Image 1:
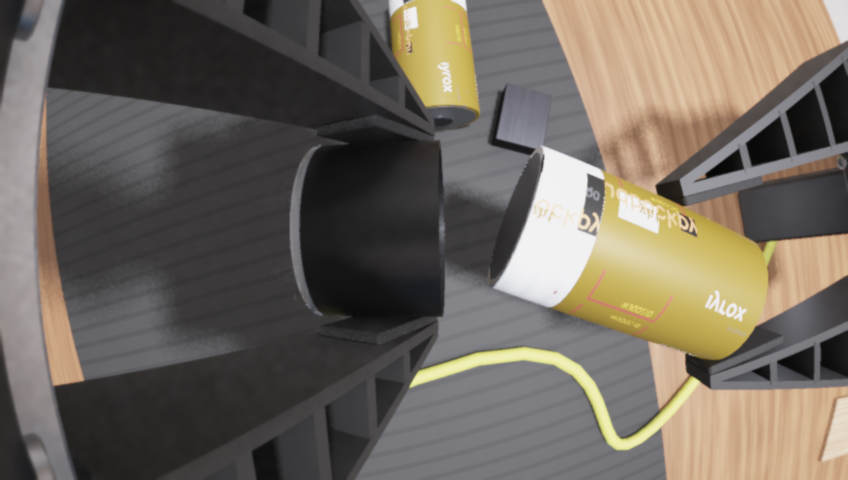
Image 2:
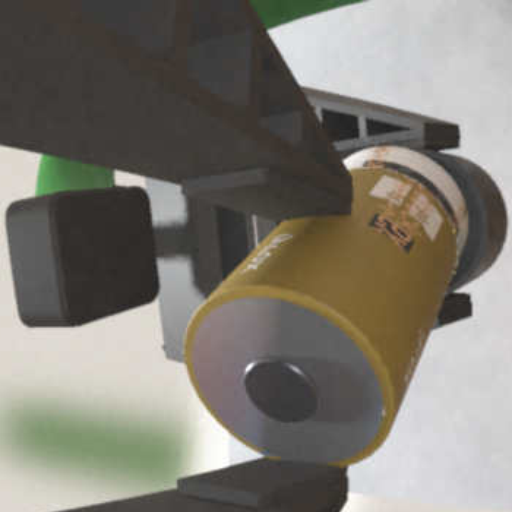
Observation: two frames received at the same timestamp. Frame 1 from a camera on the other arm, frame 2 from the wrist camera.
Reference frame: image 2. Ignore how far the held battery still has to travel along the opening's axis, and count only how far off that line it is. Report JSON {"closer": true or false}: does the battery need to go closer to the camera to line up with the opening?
{"closer": false}
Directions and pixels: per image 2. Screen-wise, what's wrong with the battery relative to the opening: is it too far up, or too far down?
It's too far up on the screen.
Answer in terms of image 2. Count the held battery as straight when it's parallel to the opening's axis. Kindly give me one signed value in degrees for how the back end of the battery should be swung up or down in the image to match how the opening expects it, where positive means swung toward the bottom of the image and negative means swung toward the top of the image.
-21°
